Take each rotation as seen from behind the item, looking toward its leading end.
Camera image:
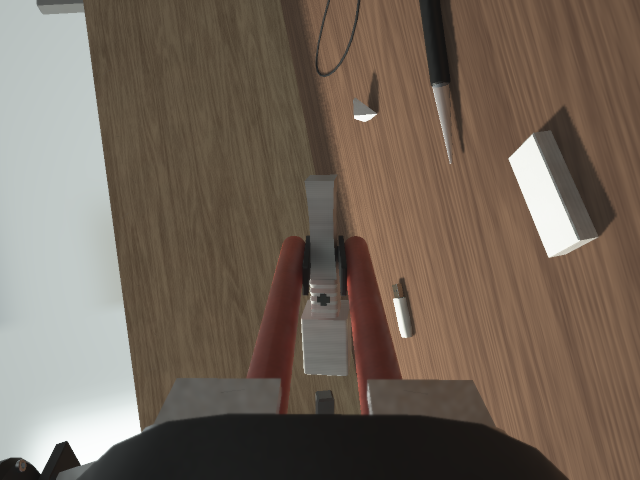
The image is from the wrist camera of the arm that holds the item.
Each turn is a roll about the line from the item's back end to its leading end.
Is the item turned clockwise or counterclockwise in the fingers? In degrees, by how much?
clockwise, 7°
